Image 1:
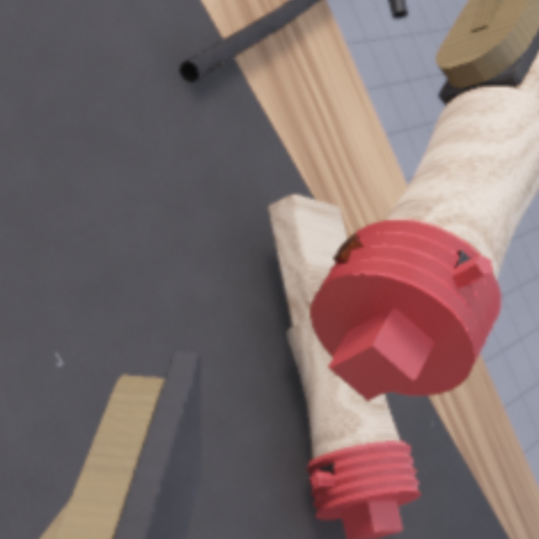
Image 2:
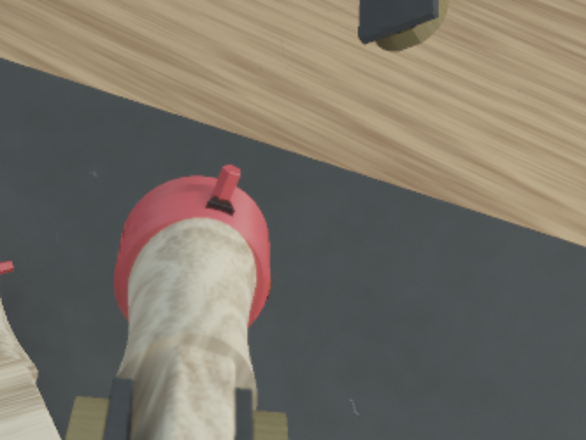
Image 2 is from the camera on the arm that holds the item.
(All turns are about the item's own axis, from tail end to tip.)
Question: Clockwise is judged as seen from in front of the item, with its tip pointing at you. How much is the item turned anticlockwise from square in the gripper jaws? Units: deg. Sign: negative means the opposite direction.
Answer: 15
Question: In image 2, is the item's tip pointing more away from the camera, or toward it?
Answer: away
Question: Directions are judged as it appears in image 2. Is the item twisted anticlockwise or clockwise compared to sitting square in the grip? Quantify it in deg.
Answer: clockwise, 15 deg
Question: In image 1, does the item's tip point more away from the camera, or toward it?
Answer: toward
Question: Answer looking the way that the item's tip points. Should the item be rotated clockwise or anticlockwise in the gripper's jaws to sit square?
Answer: anticlockwise
